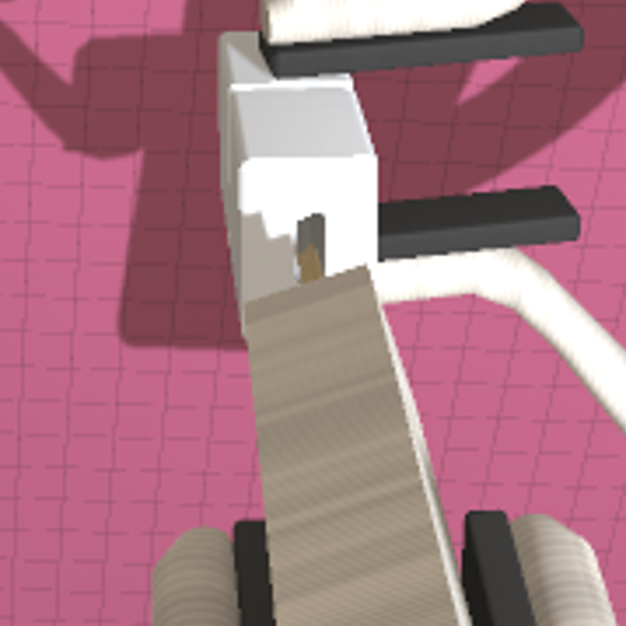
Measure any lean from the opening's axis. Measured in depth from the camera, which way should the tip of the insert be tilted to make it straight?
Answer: Toward the camera
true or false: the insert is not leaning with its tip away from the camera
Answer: false
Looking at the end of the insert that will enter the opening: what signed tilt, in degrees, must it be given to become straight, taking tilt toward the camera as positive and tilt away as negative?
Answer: 5.9°
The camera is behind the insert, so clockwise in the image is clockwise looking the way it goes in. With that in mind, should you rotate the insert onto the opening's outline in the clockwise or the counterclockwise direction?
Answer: Rotate it in the clockwise direction.
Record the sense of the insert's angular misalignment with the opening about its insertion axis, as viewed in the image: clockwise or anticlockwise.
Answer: anticlockwise
